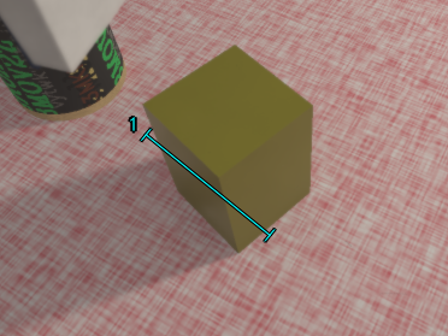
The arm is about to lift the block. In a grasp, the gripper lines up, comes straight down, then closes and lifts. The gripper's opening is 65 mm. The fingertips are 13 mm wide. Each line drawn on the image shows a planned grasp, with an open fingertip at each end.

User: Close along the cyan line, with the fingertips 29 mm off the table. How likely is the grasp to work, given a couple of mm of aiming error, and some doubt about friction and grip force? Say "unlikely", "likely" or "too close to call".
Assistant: likely
